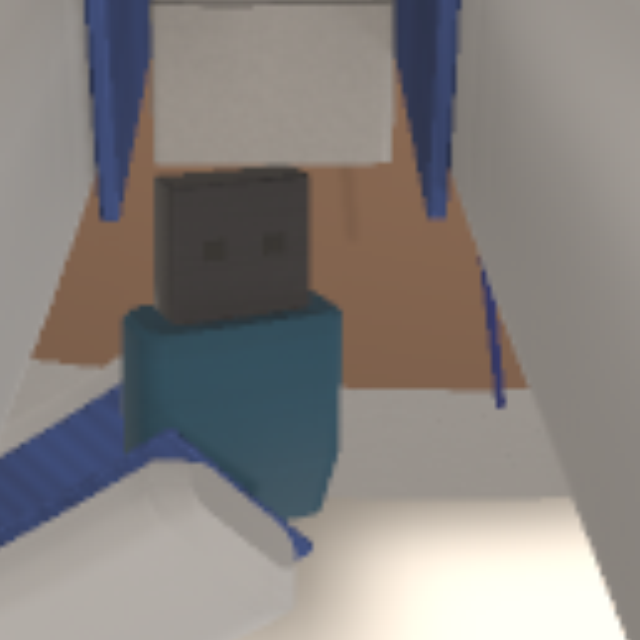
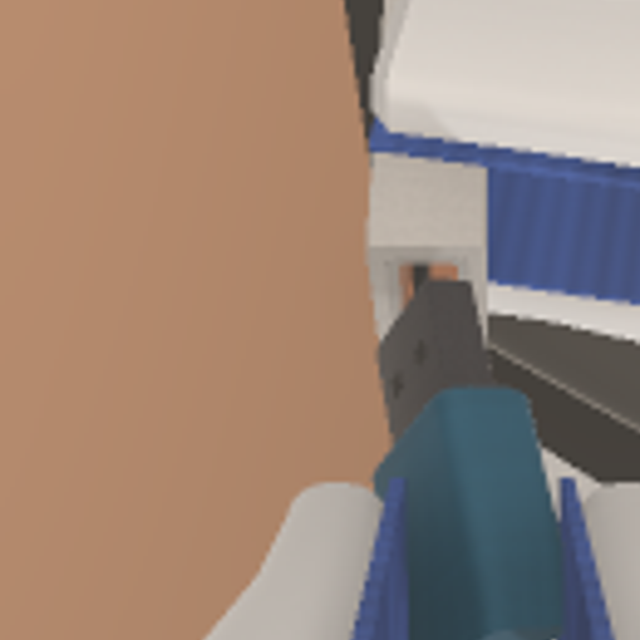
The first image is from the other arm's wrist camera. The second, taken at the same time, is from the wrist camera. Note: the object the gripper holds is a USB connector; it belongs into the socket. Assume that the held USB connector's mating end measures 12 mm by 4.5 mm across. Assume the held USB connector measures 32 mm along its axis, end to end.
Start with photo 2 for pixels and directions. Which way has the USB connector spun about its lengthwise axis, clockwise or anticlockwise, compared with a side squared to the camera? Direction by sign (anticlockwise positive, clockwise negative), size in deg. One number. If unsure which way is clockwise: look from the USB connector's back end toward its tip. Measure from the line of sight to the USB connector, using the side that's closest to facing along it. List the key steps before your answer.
Across its tip, its midline runs from (398, 313) to (444, 317)
Square to the camera, that would run from (396, 320) to (446, 310)
So it's rolled about 29° clockwise
=> -29
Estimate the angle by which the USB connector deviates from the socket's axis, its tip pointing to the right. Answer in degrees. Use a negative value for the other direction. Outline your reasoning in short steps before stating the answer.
Tip at (421, 315)
20 mm back along its center line: (463, 522)
If it were straight, that would be at (415, 526)
The difference has a component of 47.9 px to the right
At about 12.39 px/mm, that's 47.9 / 12.39 = 3.9 mm
Its back end leans asin(3.9 / 20) = 11° that way, so its tip points to the left
=> -11
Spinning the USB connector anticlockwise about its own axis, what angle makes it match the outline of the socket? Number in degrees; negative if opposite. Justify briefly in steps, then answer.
Across its tip, its midline runs from (398, 313) to (444, 317)
Matched to the socket, that would run from (396, 319) to (446, 311)
So it's rolled about 26° clockwise
=> +26
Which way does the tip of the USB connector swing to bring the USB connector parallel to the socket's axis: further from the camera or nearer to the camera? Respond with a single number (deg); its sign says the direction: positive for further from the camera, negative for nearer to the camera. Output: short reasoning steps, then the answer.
If it were straight, the USB connector would be seen about 59° from end-on
It's seen about 59° from end-on
Its back end leans 59 - 59 = 0°
=> 0
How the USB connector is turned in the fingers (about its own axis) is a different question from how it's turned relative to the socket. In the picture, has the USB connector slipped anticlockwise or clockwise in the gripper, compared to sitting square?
clockwise
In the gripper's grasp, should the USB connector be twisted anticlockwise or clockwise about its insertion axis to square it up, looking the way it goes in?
Anticlockwise
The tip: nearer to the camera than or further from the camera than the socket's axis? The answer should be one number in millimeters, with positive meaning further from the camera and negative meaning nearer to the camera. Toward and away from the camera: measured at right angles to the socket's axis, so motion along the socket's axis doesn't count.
-3.2
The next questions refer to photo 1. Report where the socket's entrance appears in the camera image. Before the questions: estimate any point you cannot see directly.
(273, 139)
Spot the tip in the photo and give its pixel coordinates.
(232, 175)
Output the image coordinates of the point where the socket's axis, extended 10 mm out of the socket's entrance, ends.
(273, 247)
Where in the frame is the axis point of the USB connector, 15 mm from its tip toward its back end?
(232, 342)
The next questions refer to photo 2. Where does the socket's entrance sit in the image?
(429, 301)
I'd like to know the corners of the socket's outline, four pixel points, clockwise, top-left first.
(397, 263), (457, 263), (459, 336), (405, 336)
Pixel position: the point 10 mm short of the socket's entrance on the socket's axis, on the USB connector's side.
(427, 397)
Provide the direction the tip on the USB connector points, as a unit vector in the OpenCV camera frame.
[-0.20, -0.81, 0.56]
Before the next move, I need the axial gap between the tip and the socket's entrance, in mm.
3.4
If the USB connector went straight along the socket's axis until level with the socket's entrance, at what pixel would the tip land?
(422, 282)
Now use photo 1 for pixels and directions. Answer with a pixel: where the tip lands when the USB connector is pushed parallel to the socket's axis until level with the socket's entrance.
(232, 137)
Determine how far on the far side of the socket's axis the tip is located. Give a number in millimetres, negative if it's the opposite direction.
+0.6
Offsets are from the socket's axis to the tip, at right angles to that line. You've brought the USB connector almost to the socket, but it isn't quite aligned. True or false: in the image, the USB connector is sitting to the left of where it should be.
True
